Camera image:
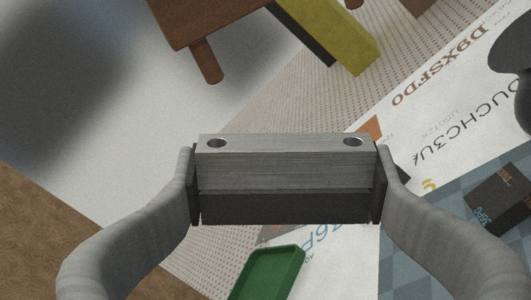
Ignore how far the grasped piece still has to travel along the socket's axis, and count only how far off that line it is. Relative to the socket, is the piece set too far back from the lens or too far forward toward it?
Too far forward toward the lens, 6.1 mm.
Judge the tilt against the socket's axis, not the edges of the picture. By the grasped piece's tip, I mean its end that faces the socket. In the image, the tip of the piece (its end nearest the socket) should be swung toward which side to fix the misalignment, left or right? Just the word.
left
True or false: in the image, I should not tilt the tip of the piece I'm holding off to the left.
False
